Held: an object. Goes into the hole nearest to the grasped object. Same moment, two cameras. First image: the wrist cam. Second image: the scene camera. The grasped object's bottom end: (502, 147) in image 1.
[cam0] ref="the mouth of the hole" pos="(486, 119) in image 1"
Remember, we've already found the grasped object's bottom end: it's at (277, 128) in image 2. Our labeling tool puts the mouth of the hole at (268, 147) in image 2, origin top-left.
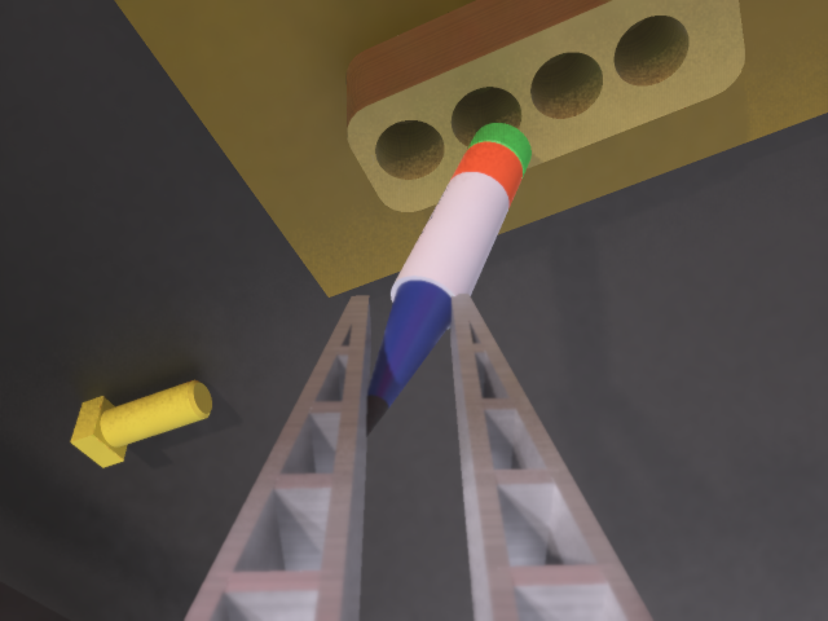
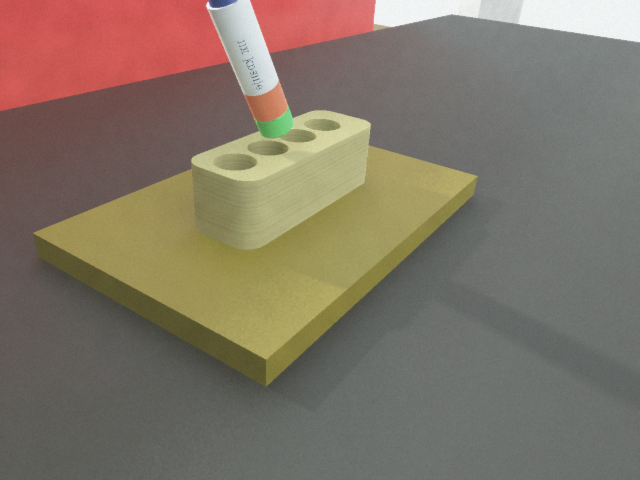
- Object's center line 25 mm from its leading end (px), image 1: (479, 195)
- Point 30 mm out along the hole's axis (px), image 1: (500, 172)
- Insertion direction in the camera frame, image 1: [-0.07, -0.69, 0.72]
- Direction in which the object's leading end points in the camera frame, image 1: [0.35, -0.68, 0.64]
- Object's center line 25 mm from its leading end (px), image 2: (261, 88)
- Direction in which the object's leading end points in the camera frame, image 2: [0.27, 0.67, 0.69]
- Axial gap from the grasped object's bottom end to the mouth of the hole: 11.5 mm
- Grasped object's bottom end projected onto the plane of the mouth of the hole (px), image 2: (277, 148)
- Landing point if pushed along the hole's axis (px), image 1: (497, 128)
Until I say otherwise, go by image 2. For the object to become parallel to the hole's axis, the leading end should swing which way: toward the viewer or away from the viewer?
Toward
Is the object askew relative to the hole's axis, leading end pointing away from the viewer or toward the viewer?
Away
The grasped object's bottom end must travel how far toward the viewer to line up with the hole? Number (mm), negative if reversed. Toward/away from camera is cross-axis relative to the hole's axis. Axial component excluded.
-1.2
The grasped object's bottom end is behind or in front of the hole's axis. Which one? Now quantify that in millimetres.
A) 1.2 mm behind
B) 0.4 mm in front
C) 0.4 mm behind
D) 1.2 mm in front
D
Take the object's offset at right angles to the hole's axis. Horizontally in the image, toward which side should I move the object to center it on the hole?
The left.
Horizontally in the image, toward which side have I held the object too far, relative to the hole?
The right.
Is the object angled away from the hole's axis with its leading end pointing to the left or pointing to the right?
Right
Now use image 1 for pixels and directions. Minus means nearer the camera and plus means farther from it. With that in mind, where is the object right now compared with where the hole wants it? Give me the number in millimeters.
+4.3 mm
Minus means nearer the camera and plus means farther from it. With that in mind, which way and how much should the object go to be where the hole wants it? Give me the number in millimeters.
-4.3 mm
